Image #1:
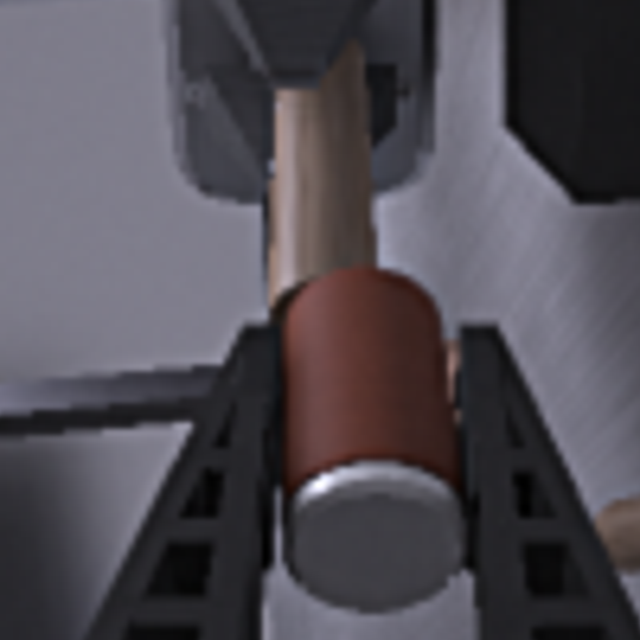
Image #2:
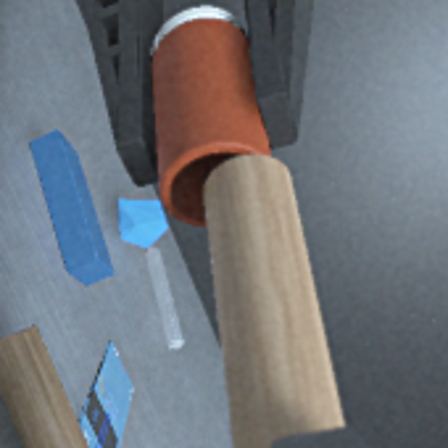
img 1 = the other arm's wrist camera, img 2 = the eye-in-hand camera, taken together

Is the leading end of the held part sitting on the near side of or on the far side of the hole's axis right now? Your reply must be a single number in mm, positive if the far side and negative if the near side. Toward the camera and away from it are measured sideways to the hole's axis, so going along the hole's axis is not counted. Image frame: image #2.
0
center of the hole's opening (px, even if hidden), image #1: [364, 330]
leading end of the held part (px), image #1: [324, 325]
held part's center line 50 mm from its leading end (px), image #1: [322, 138]
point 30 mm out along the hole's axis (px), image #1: [358, 207]
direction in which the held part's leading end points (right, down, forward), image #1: [0.04, 0.54, -0.84]
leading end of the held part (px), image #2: [246, 188]
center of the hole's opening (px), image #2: [217, 189]
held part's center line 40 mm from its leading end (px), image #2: [280, 392]
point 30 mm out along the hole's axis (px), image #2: [235, 331]
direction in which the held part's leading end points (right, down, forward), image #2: [0.00, -0.84, 0.54]
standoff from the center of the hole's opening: 2 mm
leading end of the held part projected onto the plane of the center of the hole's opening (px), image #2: [245, 182]
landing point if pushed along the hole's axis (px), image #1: [324, 332]
